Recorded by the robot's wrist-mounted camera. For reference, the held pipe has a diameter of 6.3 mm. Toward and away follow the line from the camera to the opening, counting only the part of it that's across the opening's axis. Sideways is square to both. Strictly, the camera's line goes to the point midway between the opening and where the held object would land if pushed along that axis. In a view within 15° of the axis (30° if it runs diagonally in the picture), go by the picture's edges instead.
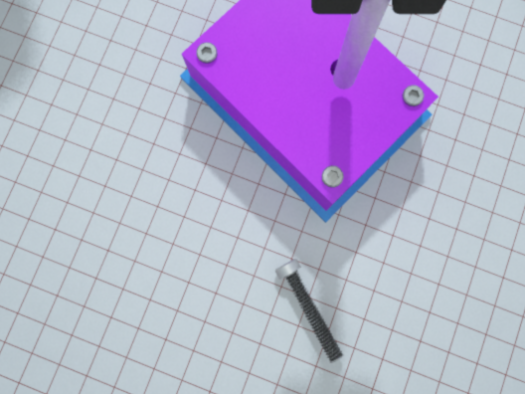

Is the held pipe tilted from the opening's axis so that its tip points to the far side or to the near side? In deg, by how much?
1° to the far side
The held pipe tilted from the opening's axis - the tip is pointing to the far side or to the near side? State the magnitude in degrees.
1° to the far side
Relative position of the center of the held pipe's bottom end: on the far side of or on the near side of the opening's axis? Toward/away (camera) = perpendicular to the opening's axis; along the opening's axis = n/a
near side
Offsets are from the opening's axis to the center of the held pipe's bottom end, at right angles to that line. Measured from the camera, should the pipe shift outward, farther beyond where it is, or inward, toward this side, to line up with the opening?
Outward
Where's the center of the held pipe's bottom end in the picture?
(343, 78)
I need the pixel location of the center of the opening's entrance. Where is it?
(341, 69)
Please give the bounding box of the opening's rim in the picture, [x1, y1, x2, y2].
[330, 58, 352, 79]
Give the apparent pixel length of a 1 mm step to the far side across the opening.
3.2
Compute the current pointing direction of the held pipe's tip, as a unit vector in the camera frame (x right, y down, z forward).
[0.00, 0.19, 0.98]
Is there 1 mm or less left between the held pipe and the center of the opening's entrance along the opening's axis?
no
